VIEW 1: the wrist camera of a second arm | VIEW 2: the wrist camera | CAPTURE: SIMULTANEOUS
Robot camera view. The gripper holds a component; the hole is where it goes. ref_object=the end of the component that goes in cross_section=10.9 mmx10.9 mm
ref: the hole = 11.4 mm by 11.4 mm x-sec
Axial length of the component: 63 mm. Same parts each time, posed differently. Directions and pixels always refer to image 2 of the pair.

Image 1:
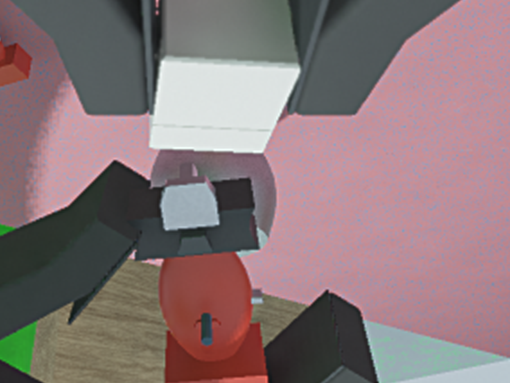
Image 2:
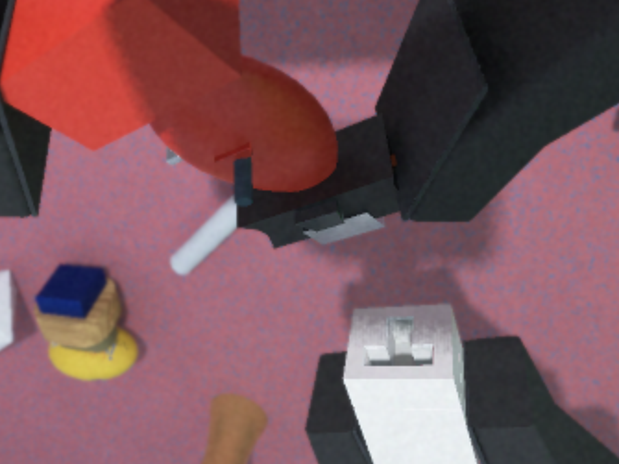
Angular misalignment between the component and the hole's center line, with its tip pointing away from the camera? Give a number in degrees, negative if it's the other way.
+29

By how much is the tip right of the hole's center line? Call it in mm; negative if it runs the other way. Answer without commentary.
-0.2

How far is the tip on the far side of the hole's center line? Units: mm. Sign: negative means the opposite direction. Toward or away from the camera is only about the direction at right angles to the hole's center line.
+0.1

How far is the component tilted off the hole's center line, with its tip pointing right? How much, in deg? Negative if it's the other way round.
+20

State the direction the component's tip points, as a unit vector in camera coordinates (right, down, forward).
[0.67, 0.42, 0.61]

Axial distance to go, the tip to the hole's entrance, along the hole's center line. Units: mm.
28.1 mm

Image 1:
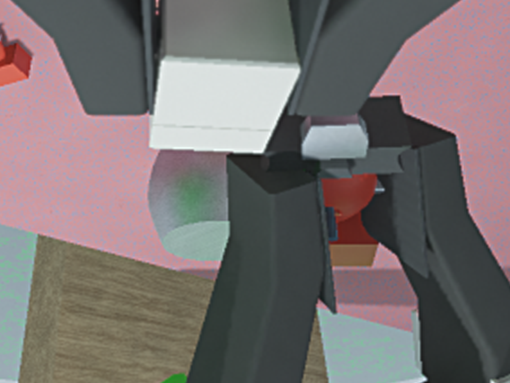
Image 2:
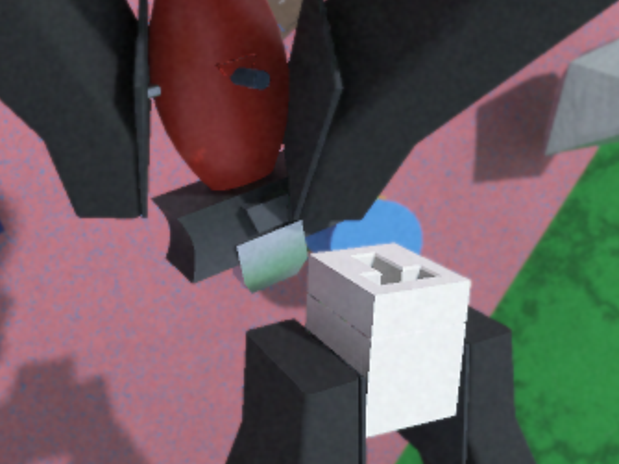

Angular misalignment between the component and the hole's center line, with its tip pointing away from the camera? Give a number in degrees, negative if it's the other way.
+9

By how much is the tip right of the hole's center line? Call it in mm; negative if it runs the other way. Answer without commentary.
-19.1

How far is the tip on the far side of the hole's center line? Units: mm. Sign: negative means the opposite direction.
-11.8

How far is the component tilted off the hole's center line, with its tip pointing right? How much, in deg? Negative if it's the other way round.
+11

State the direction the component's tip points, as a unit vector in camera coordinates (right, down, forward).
[0.22, 0.93, 0.29]

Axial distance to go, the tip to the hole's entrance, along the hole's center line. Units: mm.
1.2 mm

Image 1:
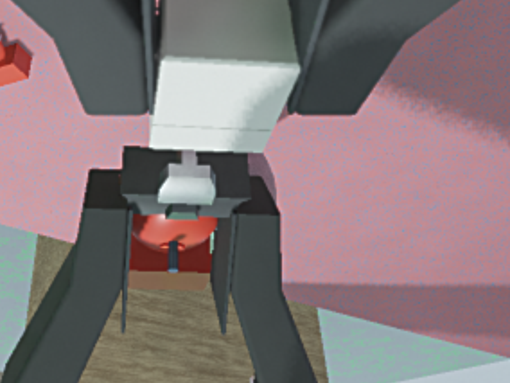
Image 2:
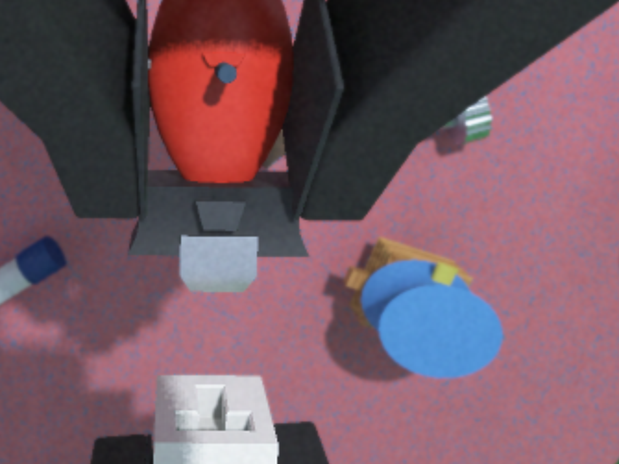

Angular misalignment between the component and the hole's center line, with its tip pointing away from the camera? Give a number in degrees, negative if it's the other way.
0

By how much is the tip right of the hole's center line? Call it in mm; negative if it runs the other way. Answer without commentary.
0.0

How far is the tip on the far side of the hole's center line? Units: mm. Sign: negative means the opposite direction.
0.0

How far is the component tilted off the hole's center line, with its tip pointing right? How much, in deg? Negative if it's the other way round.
0

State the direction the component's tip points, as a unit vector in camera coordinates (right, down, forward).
[-0.01, 0.98, 0.19]

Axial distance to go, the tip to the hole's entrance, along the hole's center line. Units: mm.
21.2 mm

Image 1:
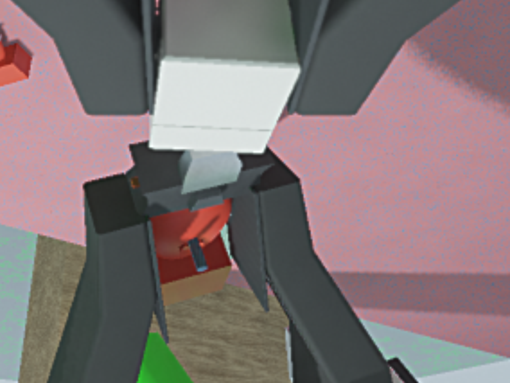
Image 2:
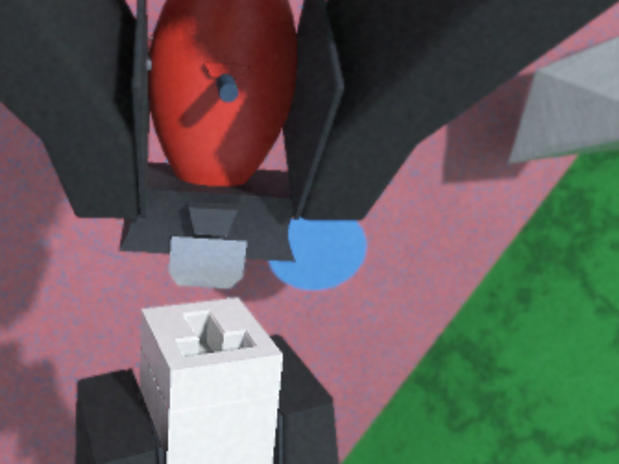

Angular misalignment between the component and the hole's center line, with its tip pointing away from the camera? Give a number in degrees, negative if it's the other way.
+4

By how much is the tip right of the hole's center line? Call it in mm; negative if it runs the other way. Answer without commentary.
-1.4

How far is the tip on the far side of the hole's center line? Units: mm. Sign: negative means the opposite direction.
-1.3

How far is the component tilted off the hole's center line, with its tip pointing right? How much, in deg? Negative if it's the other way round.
-2

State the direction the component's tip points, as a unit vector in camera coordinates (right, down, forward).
[-0.07, 0.94, 0.34]

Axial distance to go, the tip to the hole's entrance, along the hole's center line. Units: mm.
10.8 mm

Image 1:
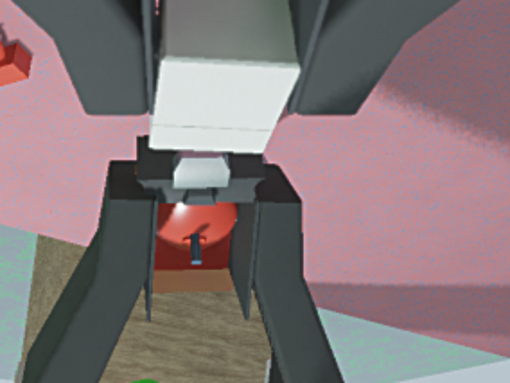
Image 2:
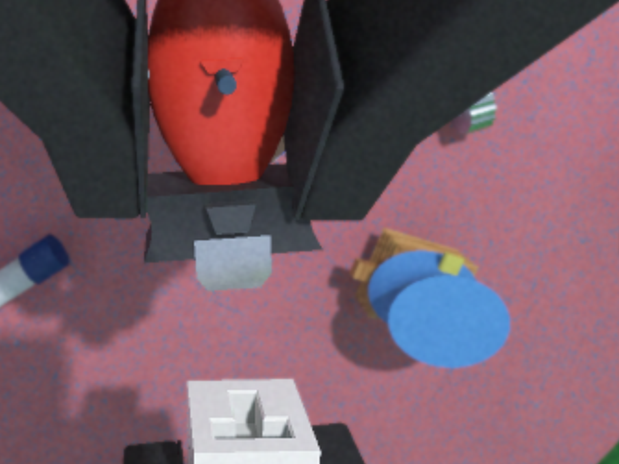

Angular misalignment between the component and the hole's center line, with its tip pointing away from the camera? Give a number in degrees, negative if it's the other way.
+5

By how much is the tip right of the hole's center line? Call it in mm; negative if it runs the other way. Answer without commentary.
-2.9

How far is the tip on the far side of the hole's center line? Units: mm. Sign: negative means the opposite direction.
+3.5

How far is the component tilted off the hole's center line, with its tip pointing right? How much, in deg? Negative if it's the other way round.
+4

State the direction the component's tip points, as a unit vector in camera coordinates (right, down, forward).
[0.08, 0.96, 0.28]

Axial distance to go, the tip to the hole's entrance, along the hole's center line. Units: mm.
21.0 mm
